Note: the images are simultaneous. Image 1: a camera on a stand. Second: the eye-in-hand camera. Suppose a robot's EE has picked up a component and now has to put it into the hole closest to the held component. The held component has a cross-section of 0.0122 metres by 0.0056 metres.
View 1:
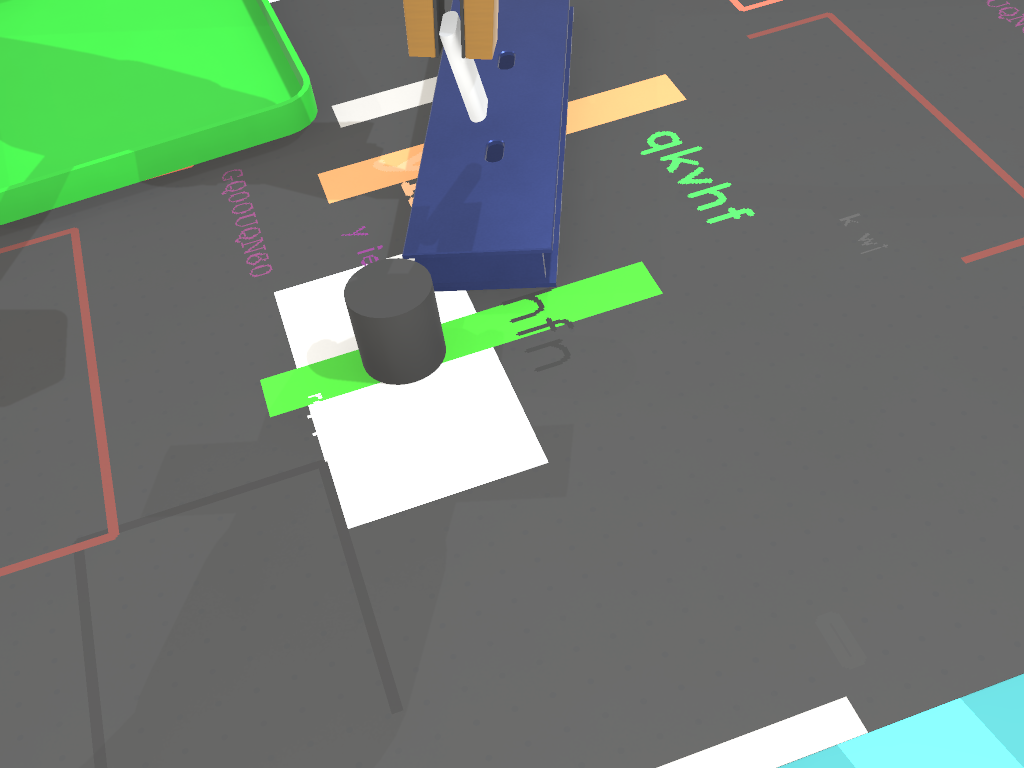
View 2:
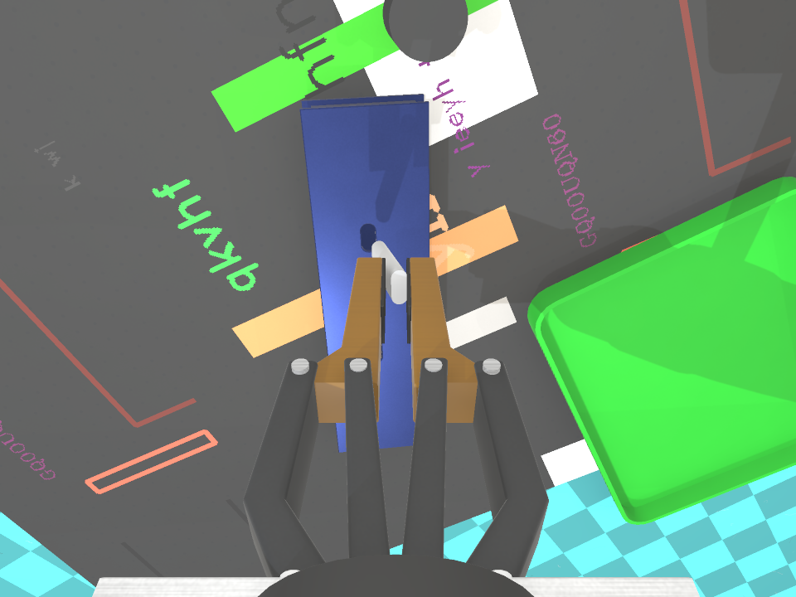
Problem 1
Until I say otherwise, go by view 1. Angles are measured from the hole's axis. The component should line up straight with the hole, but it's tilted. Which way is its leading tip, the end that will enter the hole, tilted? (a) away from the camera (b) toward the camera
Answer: a
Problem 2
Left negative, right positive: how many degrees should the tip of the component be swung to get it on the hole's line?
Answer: -9°
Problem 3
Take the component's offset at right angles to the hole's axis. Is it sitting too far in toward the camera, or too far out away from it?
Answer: Too far out away from it
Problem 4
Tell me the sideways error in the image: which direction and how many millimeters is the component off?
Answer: Left, 3 mm
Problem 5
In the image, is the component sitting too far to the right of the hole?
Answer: No
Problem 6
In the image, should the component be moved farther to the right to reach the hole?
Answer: Yes
